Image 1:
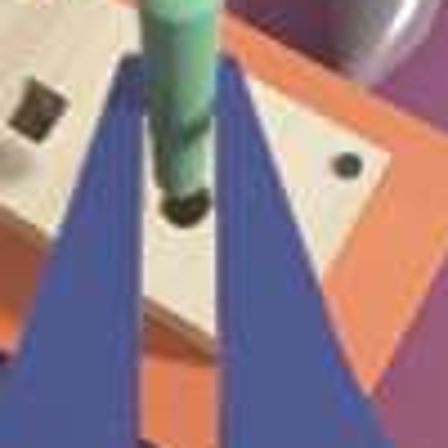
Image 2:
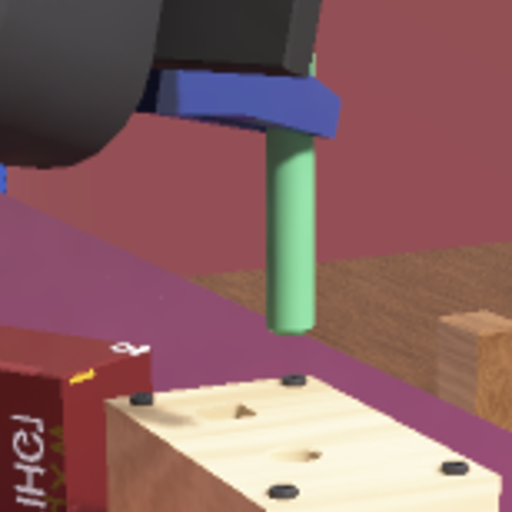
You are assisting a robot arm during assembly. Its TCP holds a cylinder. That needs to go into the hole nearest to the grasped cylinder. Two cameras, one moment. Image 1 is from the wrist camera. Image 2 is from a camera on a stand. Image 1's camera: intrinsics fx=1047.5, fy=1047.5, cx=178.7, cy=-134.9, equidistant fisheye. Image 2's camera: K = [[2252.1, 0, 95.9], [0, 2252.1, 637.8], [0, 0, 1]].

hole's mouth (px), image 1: [183, 201]
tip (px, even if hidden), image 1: [179, 173]
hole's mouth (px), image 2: [294, 454]
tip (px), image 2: [290, 332]
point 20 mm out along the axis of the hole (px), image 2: [293, 341]
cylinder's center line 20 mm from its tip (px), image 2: [289, 214]
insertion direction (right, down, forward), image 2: [0.03, 0.93, 0.35]
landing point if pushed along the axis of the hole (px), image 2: [290, 453]
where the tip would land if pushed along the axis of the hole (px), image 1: [179, 202]
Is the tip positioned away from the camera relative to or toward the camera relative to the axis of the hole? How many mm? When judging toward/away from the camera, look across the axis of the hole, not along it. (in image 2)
away, 0.3 mm
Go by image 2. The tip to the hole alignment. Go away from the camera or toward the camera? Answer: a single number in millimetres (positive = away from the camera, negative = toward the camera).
-0.3
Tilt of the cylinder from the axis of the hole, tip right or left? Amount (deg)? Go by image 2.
0°
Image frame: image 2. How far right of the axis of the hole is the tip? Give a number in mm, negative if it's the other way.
-0.7
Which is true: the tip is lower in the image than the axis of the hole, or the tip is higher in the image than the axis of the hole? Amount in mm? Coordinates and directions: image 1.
lower, 0.2 mm
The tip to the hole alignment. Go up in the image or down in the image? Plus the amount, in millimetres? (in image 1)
up, 0.2 mm
